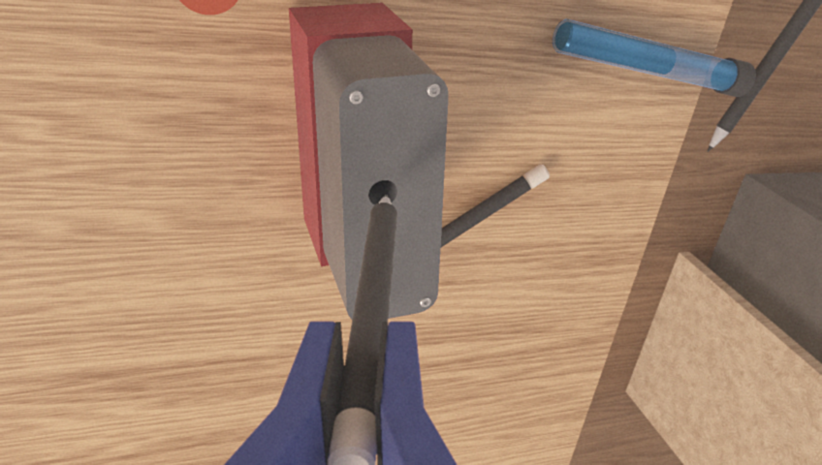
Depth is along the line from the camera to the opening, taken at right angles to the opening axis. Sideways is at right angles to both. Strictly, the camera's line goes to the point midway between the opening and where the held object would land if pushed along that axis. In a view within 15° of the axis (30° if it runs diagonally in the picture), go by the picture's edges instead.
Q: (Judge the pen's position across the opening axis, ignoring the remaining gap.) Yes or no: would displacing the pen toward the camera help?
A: No
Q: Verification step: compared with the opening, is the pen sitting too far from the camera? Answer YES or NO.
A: NO
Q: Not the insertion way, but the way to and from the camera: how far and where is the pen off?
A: 3 mm too close to the camera
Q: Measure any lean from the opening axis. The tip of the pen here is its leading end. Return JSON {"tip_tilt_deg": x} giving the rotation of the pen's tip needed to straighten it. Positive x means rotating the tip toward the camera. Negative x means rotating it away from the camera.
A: {"tip_tilt_deg": 13}
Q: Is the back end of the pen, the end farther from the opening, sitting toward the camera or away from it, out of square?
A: Toward the camera
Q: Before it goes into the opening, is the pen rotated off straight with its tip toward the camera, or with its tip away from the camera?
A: It's rotated with its tip away from the camera.
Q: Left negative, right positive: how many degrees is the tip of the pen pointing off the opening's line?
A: 15°
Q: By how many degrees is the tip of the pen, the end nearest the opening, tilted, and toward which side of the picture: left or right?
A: 15° to the right
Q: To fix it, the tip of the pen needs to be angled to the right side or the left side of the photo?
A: It needs to be angled to the left side.
